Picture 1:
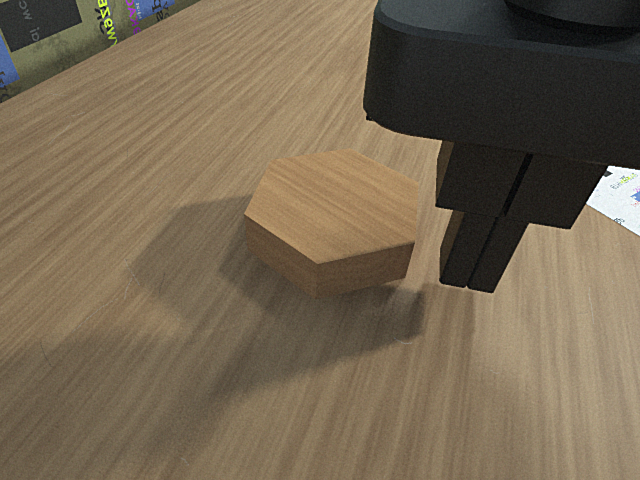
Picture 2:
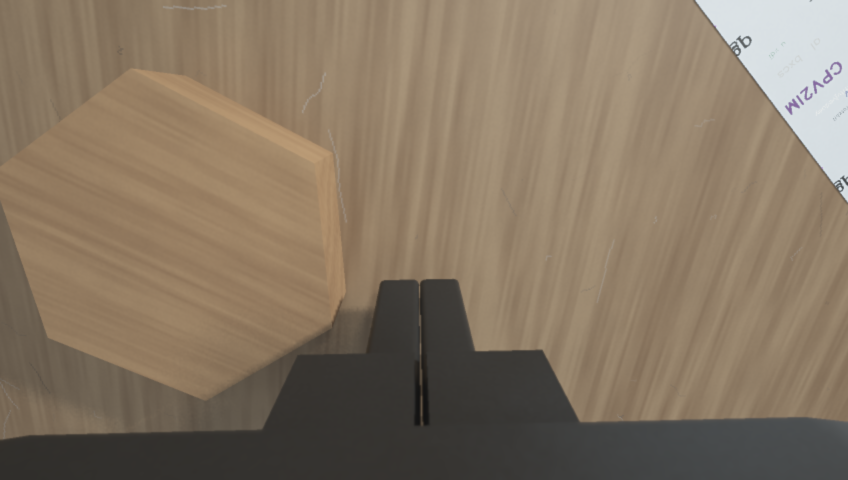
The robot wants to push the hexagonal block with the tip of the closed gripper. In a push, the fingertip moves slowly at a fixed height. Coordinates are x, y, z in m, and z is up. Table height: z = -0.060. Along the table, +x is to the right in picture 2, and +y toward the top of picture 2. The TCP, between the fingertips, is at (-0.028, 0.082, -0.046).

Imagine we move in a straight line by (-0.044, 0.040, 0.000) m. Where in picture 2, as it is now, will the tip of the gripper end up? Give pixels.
(247, 174)

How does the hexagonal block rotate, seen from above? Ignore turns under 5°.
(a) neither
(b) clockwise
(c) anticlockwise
c
